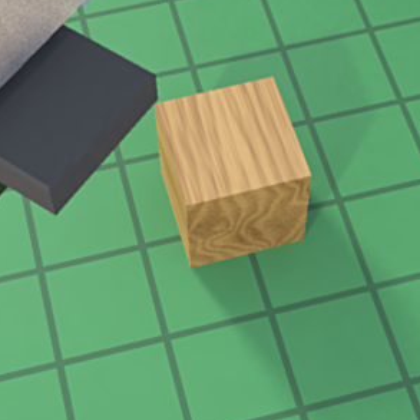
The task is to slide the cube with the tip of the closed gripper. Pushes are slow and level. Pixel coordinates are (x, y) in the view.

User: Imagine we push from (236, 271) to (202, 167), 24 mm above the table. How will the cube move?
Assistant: It slides, and turns clockwise by about 50° (seen from above).
